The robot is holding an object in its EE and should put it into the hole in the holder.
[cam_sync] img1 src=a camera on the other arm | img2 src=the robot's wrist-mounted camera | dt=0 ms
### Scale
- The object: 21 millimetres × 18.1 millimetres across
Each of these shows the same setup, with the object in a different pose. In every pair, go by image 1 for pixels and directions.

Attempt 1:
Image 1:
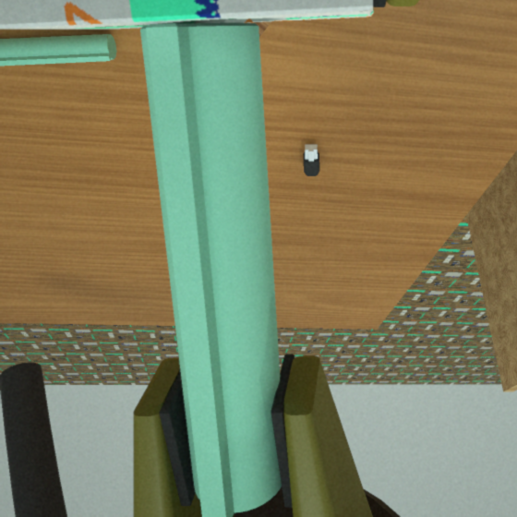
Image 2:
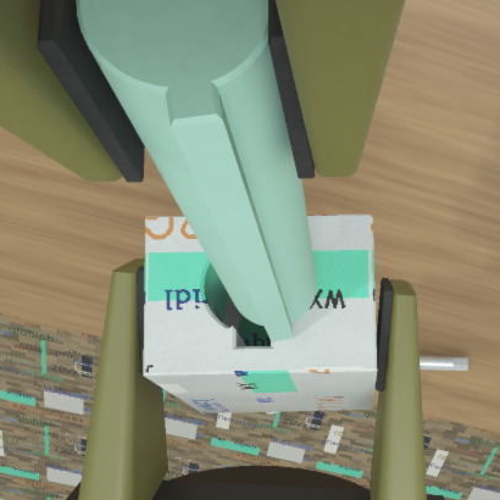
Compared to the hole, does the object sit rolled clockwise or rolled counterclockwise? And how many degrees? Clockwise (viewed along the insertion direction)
9° counterclockwise

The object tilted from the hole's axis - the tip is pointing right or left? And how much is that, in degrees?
1° right

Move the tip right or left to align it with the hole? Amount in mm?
4.4 mm right

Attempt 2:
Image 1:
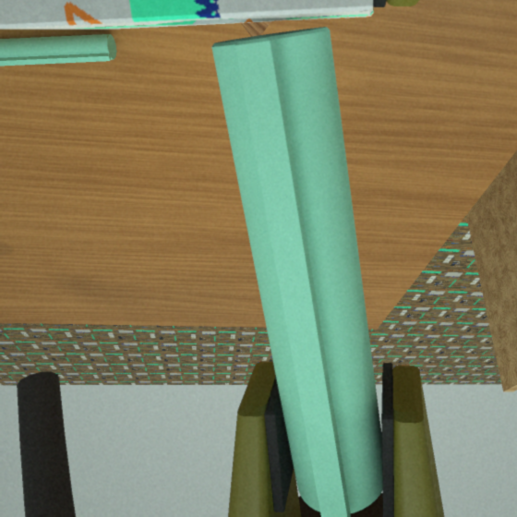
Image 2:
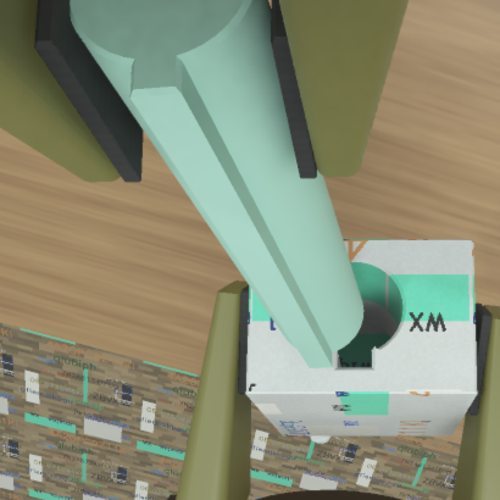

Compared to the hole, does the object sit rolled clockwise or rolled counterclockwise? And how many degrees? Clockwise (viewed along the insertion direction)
2° counterclockwise

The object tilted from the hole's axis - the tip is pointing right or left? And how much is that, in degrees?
5° left

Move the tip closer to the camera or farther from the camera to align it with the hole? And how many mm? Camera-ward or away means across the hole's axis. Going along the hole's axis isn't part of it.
3.8 mm farther

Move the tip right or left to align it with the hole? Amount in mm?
6.3 mm left

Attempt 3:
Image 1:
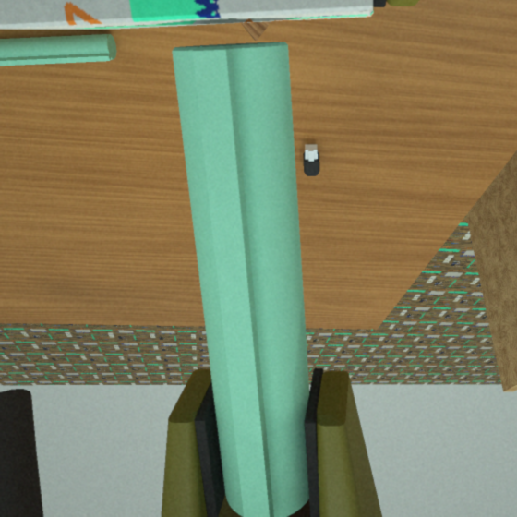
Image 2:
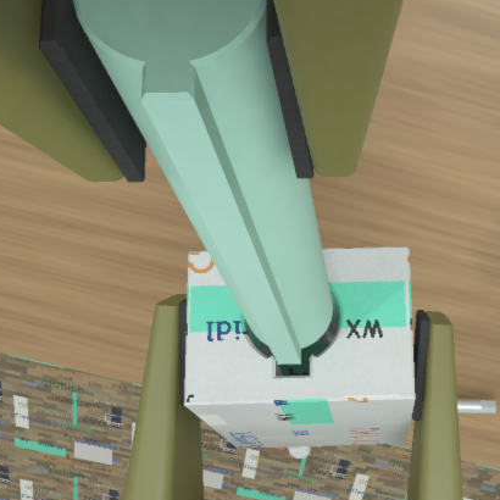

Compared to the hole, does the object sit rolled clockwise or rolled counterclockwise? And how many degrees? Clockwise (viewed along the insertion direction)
0°

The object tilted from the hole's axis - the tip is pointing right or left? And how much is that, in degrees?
0°

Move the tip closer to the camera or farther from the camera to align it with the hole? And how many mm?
0.0 mm

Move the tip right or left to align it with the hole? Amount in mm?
0.0 mm

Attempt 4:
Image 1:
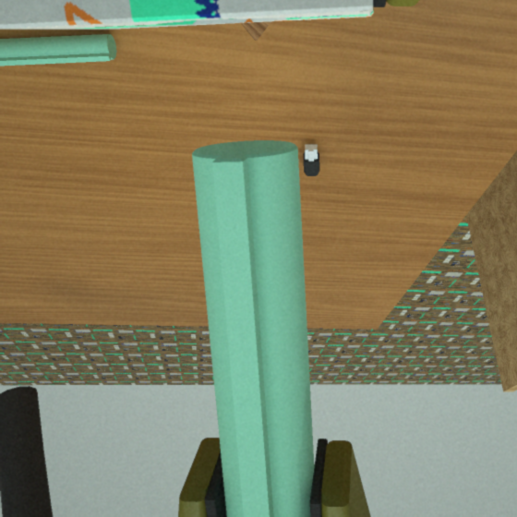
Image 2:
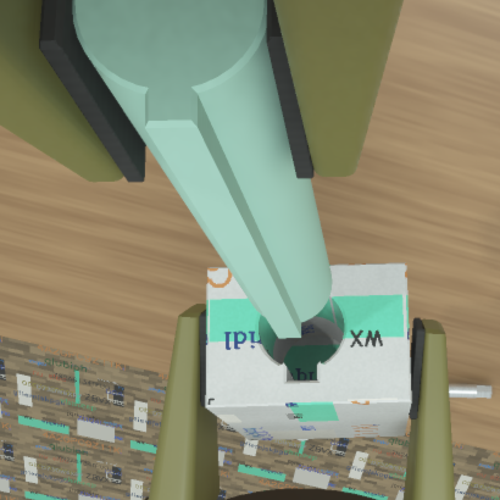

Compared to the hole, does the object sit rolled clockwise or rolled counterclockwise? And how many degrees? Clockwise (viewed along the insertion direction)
0°

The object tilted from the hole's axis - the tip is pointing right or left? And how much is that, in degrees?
1° right

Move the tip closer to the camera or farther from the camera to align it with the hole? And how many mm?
3.0 mm closer

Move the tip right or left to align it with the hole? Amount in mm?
0.9 mm left

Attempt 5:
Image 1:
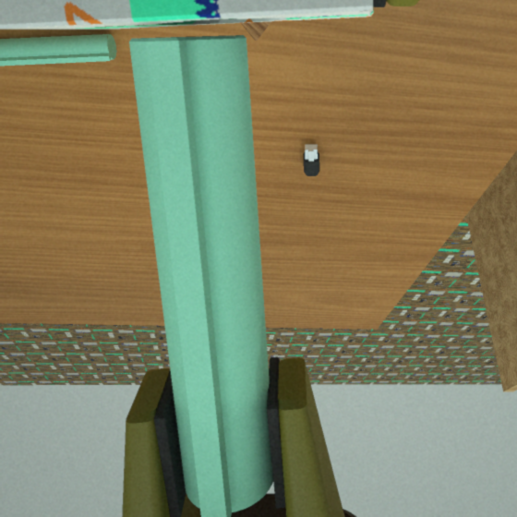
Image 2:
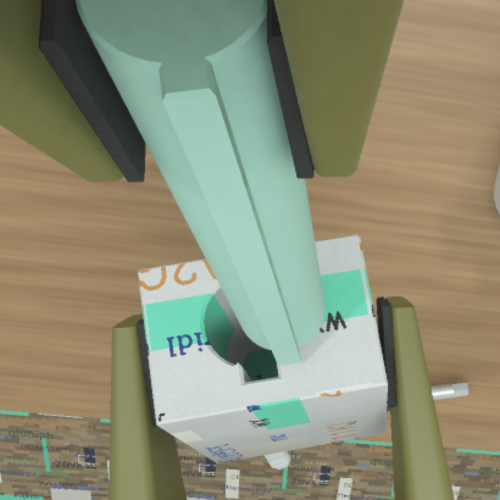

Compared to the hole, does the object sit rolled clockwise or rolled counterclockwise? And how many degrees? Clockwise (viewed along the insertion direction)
1° clockwise

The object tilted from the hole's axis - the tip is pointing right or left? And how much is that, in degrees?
1° right

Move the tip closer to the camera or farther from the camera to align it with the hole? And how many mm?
2.0 mm closer

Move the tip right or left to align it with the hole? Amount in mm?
6.4 mm right

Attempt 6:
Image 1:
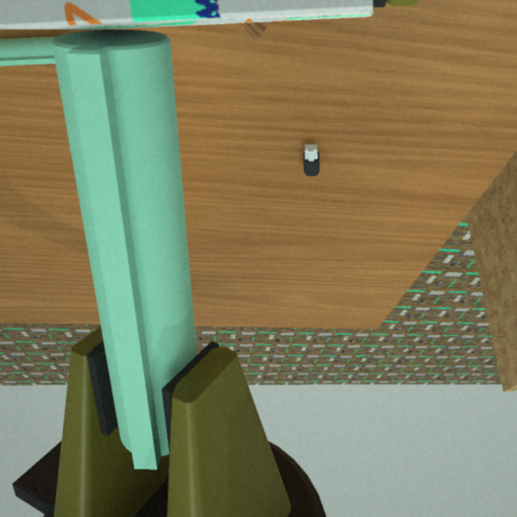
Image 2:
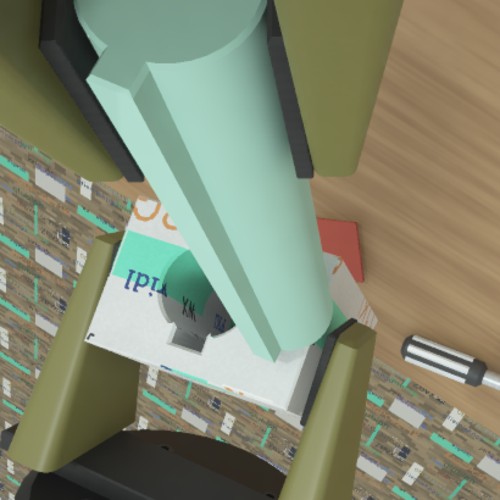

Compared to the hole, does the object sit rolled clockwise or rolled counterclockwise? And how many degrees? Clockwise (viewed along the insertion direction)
5° clockwise

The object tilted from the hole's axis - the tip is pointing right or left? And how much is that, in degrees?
2° right

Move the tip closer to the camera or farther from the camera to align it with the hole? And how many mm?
7.9 mm closer

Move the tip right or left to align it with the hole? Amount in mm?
18.1 mm right
